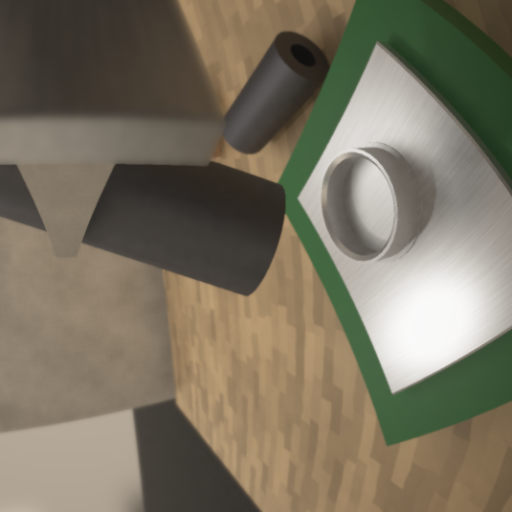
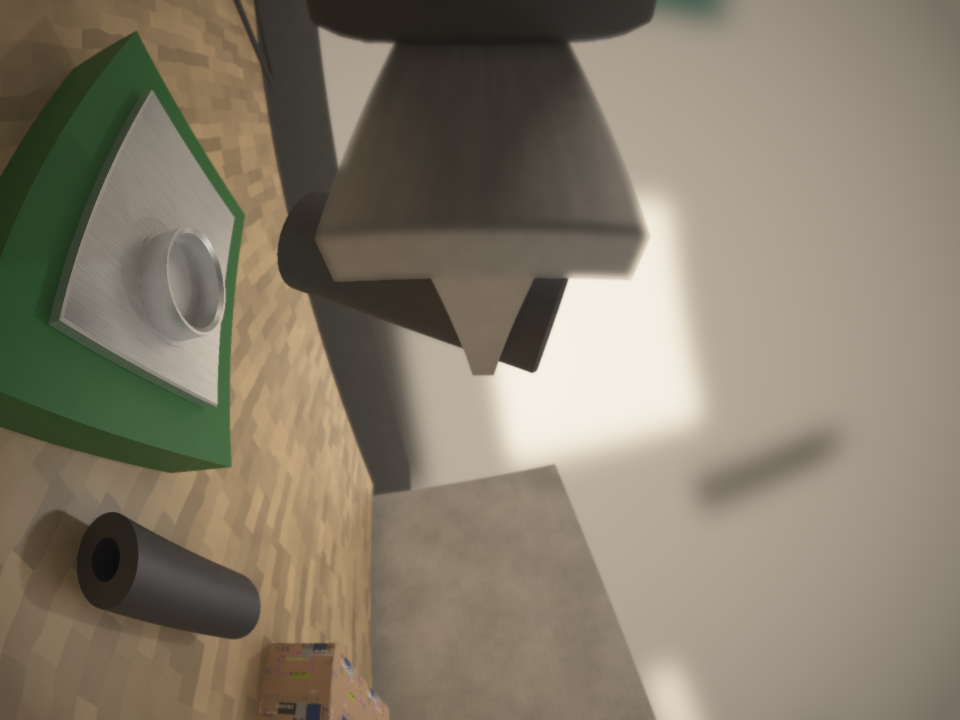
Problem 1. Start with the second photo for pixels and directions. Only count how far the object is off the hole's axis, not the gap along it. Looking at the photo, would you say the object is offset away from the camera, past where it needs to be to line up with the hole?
Yes
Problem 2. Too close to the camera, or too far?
Too far.
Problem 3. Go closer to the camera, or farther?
Closer.
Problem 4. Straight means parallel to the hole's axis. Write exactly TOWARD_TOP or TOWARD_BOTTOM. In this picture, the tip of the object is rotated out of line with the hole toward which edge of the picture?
TOWARD_TOP
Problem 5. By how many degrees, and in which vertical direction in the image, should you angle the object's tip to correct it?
23° down
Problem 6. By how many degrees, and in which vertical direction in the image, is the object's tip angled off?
23° up
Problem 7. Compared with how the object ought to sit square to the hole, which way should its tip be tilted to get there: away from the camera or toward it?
Toward it
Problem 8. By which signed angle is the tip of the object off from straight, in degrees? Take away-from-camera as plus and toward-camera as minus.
+23°
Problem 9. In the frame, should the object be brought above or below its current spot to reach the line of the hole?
Below
